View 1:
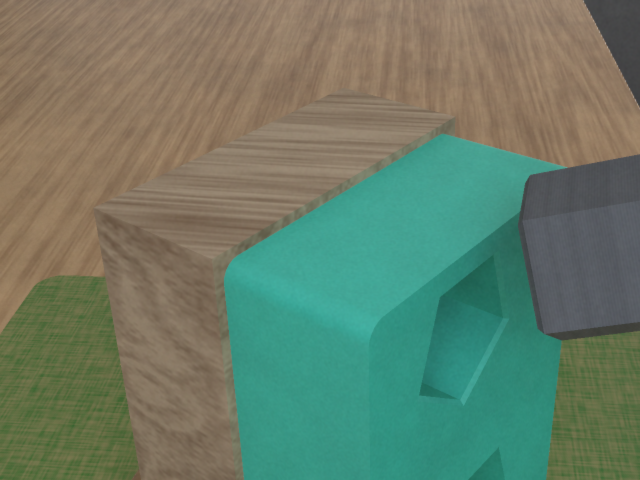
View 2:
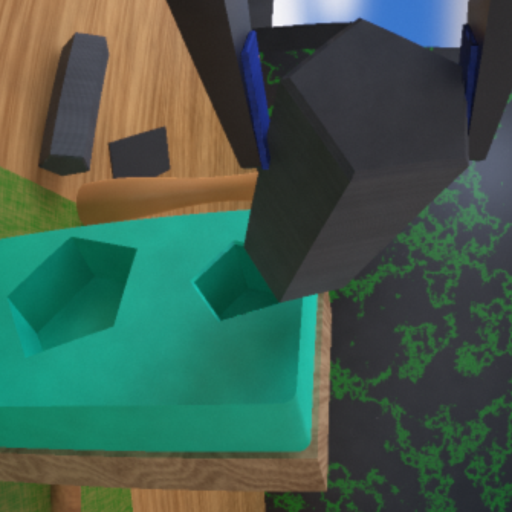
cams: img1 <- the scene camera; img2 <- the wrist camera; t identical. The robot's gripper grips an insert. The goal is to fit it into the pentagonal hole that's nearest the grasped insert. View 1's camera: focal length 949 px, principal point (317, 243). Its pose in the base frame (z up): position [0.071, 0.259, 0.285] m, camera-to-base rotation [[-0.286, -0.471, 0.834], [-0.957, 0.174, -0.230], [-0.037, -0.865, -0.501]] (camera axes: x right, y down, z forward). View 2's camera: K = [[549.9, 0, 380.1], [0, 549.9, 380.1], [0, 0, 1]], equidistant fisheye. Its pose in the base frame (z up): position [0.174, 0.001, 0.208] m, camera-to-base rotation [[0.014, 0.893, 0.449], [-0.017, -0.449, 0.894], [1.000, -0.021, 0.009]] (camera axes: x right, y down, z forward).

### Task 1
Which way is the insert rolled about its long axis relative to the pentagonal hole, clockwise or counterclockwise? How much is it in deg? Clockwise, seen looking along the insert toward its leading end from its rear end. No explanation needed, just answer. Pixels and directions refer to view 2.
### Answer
counterclockwise, 1.1°
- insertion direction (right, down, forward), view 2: [0.00, 0.50, 0.87]
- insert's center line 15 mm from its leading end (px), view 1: (614, 252)
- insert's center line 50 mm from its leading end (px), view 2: (332, 192)
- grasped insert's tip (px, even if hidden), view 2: (299, 252)
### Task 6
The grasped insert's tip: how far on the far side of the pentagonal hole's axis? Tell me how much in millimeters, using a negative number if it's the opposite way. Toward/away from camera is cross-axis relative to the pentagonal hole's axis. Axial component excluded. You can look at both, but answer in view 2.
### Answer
-8
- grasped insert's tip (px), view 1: (536, 264)
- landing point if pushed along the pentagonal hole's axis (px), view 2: (304, 279)
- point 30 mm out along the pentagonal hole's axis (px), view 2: (224, 215)
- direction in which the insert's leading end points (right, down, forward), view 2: [-0.29, 0.07, 0.95]
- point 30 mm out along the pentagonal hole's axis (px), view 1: (596, 387)
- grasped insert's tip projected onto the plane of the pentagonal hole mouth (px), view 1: (477, 243)
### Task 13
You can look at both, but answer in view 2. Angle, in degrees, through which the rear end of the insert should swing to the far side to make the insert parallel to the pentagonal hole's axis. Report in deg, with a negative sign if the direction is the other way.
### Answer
29.0
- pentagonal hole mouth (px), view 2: (242, 277)
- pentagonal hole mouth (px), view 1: (467, 335)
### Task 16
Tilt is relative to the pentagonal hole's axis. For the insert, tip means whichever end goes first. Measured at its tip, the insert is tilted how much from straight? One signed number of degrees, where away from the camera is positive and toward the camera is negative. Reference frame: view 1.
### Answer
-10.7°
